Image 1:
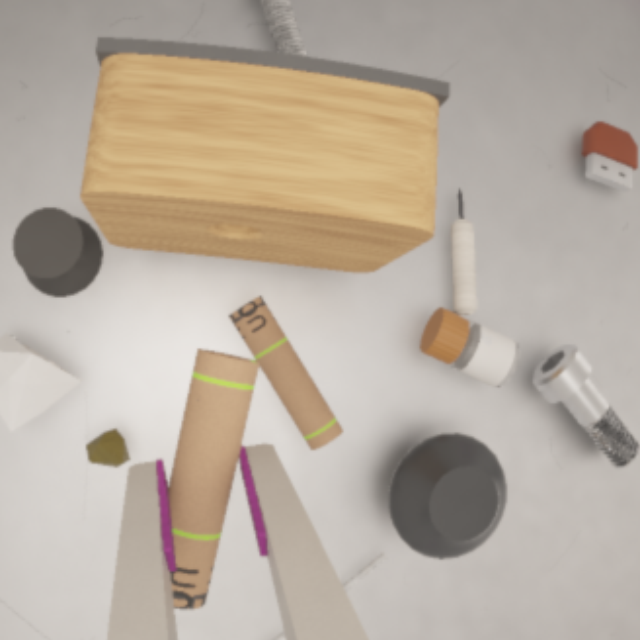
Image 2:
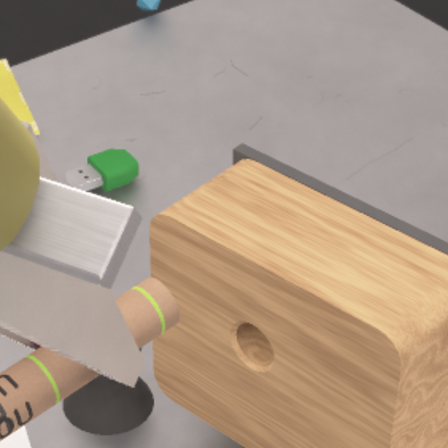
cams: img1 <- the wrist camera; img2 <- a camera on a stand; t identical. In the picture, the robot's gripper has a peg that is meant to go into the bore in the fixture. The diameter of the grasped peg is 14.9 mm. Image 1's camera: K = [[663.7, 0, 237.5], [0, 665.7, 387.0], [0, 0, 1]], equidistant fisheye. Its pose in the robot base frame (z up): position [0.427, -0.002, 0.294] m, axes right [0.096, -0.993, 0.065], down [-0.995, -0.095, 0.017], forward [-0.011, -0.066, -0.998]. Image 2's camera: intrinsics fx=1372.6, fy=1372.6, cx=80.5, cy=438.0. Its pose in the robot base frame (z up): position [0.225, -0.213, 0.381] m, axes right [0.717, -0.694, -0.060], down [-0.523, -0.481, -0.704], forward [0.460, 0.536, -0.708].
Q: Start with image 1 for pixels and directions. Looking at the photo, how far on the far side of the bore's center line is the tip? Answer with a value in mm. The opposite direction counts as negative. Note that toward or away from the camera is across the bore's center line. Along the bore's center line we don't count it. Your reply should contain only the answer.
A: -41.6

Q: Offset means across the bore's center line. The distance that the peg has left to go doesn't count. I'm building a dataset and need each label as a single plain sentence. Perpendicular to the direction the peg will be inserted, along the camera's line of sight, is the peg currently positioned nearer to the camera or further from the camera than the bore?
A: It is positioned nearer to the camera.

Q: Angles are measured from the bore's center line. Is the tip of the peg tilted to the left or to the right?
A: The tip is tilted to the right.

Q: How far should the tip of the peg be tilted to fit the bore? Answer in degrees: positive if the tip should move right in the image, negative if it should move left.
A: -7°

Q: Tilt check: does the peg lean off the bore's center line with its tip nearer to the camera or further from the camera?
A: Nearer
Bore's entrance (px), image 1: [235, 231]
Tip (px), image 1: [228, 355]
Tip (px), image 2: [162, 300]
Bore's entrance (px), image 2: [252, 346]
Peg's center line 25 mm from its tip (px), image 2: [90, 347]
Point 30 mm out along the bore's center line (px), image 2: [185, 396]
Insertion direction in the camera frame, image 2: [0.72, -0.52, 0.46]
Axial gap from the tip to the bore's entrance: 38.4 mm
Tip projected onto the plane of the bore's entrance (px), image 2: [254, 236]
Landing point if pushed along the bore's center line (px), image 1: [244, 194]
